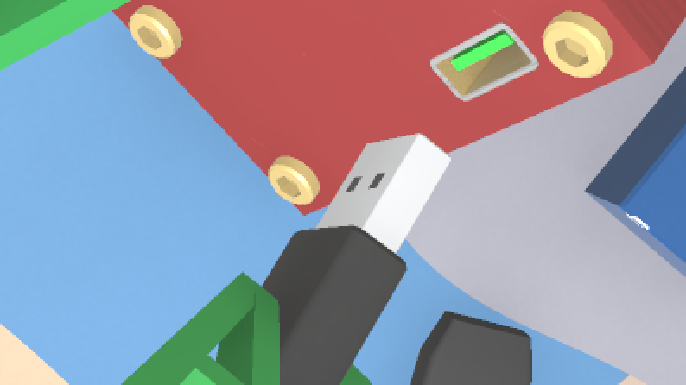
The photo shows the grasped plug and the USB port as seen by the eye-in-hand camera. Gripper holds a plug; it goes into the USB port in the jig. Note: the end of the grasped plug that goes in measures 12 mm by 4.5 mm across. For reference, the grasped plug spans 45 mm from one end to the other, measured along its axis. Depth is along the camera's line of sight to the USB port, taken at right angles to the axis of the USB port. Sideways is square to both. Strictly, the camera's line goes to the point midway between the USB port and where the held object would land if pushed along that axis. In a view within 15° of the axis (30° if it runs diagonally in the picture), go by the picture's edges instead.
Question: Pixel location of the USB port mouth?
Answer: [482, 63]
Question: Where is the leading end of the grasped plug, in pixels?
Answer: [409, 149]
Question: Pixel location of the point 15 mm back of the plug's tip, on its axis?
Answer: [336, 271]
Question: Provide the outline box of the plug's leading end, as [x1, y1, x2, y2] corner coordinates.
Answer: [367, 131, 453, 166]
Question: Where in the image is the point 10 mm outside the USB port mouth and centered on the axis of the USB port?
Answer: [436, 123]
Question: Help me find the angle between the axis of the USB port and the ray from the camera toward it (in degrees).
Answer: 50
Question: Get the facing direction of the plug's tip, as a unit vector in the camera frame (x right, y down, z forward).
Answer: [0.50, -0.83, 0.25]
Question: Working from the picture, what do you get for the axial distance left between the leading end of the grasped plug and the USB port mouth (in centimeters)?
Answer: 1.36
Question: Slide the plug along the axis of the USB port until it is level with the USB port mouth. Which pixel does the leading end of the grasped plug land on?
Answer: [473, 67]
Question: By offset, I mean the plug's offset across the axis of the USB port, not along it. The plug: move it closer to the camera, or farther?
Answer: Closer
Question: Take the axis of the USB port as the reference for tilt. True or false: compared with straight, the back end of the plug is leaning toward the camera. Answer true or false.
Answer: false
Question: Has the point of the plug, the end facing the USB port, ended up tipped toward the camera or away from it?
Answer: Toward the camera
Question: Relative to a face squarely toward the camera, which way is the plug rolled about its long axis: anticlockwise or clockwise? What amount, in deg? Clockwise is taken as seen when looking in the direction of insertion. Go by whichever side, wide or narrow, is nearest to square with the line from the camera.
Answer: 21° clockwise
